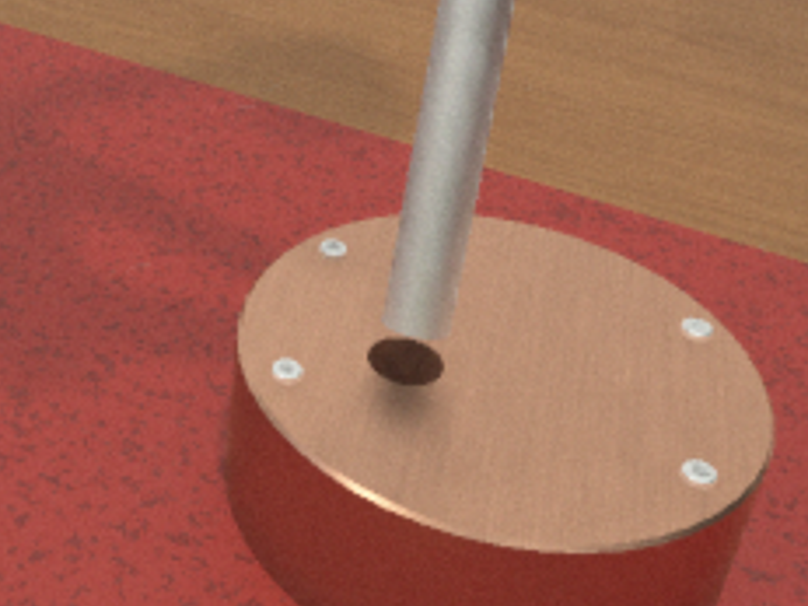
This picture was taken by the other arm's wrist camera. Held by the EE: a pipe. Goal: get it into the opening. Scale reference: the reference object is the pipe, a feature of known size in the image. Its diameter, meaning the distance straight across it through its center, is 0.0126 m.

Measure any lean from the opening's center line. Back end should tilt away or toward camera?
toward
